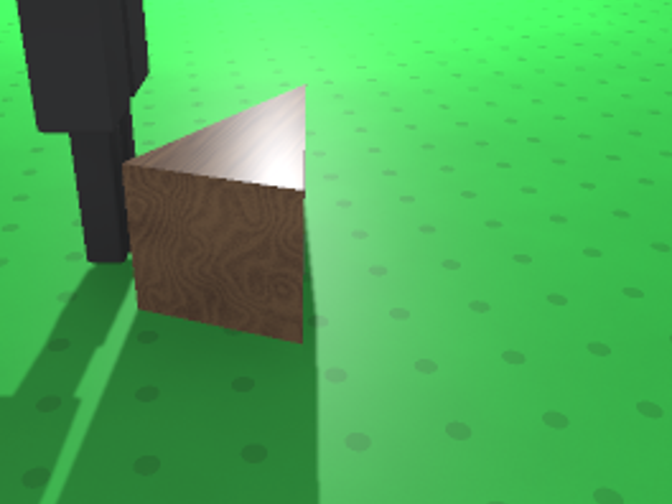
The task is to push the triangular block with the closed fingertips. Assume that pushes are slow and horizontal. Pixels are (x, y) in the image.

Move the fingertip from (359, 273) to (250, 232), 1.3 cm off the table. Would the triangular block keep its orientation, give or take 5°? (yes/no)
yes
